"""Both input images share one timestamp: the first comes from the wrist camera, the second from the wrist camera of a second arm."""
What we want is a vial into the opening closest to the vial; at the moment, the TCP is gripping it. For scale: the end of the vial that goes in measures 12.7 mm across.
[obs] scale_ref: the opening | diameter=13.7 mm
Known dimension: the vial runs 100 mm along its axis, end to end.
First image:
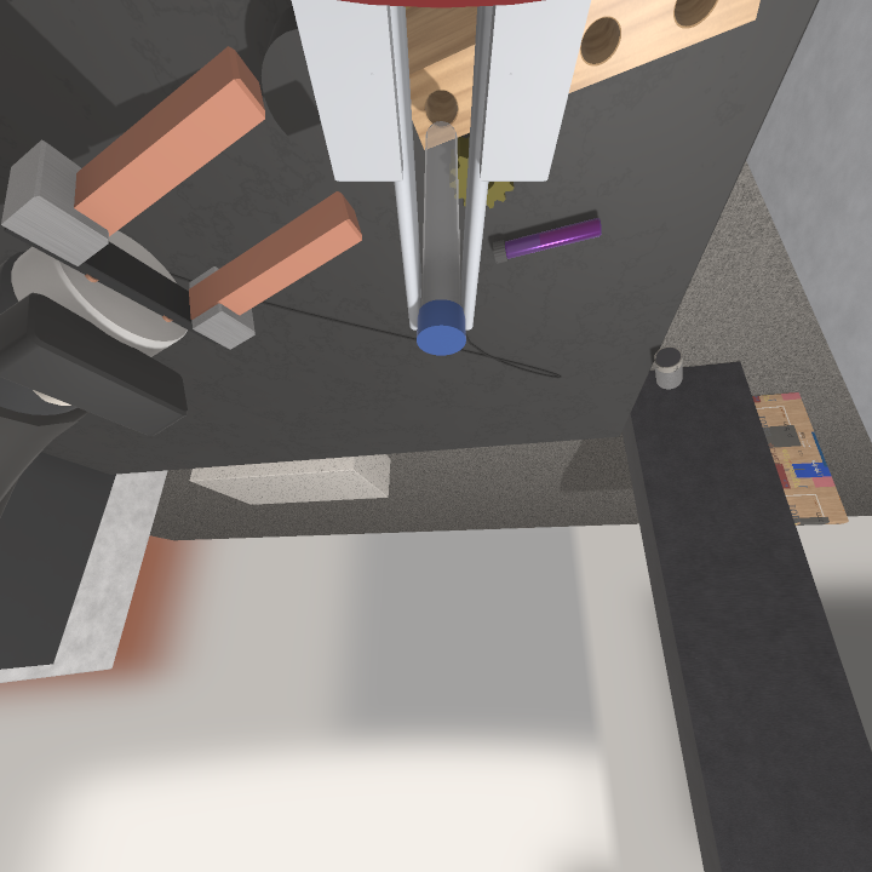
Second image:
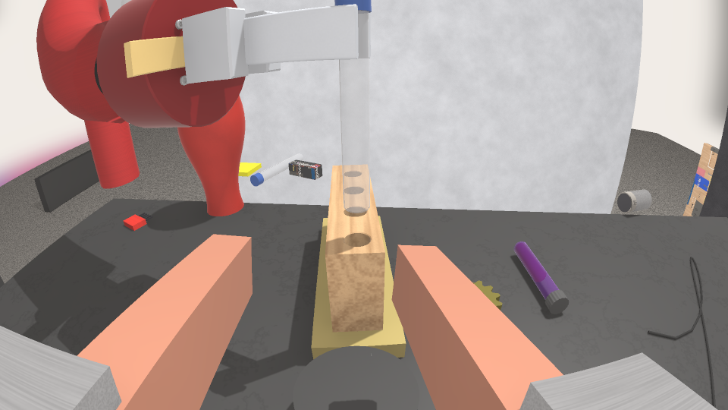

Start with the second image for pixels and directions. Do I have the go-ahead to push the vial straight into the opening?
Yes. It's lined up and straight, so push it straight in.
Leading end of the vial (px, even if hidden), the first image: (441, 136)
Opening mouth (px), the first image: (441, 109)
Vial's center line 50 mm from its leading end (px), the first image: (441, 225)
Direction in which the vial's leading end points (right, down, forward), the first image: [0.00, -0.92, 0.40]
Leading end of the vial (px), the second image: (357, 207)
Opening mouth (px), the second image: (357, 239)
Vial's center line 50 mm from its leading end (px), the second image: (354, 104)
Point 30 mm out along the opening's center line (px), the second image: (355, 184)
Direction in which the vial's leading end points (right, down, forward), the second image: [0.01, 0.90, 0.43]
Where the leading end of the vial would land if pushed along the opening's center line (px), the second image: (357, 239)
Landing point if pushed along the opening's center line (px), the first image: (441, 110)
